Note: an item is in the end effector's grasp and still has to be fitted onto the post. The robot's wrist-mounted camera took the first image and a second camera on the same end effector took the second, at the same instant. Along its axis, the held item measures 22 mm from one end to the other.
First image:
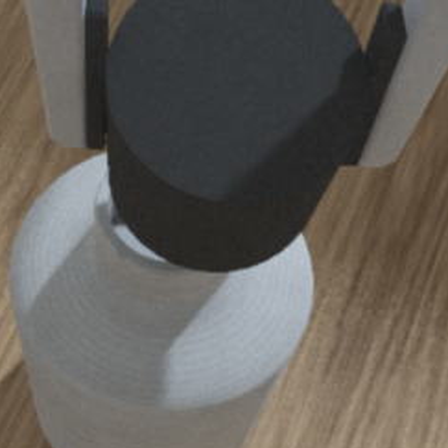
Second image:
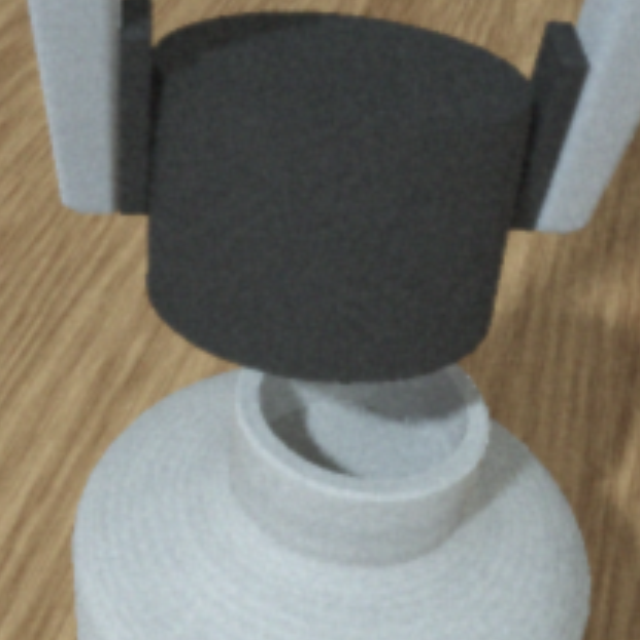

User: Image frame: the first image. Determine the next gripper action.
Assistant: Swing the item's rear end 10° away from the camera, pivoting on its lower end. Shift the item 6 mm left and 1 mm away from the camera. Then slide it straight on.
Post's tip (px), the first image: x=171, y=206
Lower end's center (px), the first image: x=214, y=171
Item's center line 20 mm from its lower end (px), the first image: x=234, y=90
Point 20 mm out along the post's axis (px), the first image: x=182, y=118
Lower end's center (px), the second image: x=319, y=293
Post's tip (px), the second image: x=364, y=402
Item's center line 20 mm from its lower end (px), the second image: x=341, y=88
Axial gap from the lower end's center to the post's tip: 12 mm
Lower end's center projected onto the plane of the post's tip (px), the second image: x=306, y=387
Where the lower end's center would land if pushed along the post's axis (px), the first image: x=204, y=218
